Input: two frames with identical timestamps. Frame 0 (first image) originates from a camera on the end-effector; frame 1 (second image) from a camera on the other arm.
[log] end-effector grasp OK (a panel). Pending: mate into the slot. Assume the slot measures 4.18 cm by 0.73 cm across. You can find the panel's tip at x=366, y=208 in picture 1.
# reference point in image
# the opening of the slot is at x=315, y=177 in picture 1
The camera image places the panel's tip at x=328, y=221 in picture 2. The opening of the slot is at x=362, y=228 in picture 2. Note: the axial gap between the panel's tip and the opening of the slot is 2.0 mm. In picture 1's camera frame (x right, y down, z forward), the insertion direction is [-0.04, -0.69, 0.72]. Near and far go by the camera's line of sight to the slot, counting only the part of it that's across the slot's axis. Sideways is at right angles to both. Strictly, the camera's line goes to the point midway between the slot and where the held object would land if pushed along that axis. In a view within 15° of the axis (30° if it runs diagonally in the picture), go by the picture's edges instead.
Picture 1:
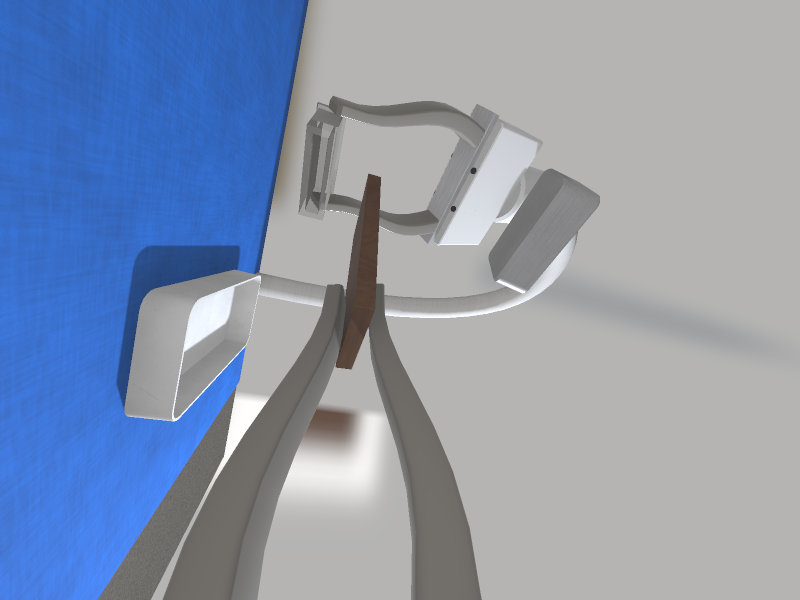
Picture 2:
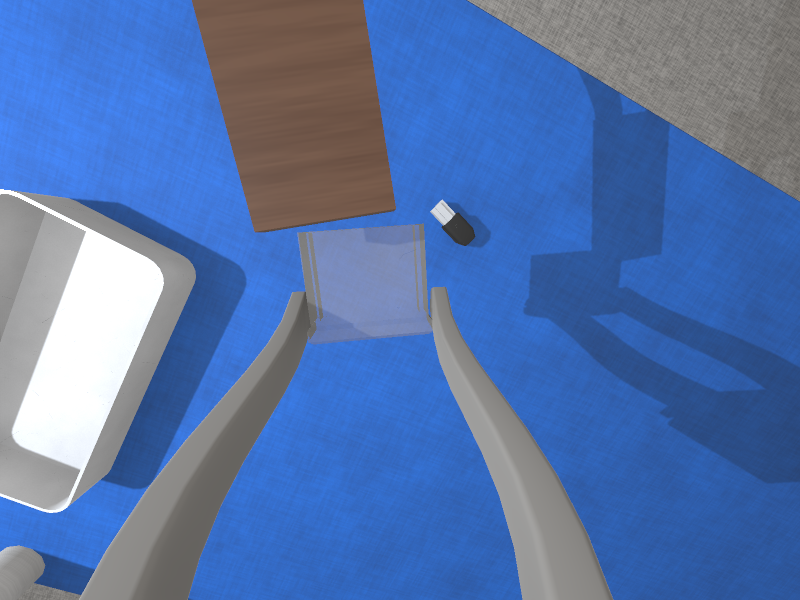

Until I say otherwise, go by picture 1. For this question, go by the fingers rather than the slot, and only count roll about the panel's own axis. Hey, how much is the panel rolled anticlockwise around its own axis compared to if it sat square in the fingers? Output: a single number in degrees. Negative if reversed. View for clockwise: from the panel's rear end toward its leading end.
-16

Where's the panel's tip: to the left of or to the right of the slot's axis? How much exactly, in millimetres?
Right, 30 mm

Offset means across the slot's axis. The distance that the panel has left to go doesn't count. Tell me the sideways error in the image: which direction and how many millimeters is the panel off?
Right, 30 mm

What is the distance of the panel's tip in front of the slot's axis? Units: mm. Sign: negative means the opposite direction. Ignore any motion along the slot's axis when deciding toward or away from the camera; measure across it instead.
-7

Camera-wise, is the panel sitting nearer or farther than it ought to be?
farther

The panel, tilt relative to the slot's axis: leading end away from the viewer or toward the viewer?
Toward

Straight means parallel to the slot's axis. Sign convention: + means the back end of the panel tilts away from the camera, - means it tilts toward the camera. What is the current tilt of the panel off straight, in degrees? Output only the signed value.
+5
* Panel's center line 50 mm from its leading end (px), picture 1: x=360, y=267
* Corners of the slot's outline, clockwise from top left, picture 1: x=312, y=133, x=328, y=138, x=317, y=214, x=304, y=211
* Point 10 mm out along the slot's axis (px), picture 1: x=312, y=185
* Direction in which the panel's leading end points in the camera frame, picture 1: [-0.02, -0.75, 0.66]
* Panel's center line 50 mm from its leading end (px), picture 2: x=286, y=26
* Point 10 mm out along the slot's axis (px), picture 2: x=359, y=202
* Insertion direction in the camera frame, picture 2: [0.07, 0.97, 0.22]
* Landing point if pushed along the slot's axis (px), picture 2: x=328, y=228
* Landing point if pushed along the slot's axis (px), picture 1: x=366, y=207

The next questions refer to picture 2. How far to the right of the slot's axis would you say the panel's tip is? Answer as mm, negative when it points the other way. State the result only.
-11

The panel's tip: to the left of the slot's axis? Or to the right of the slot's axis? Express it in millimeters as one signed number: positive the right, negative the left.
-11
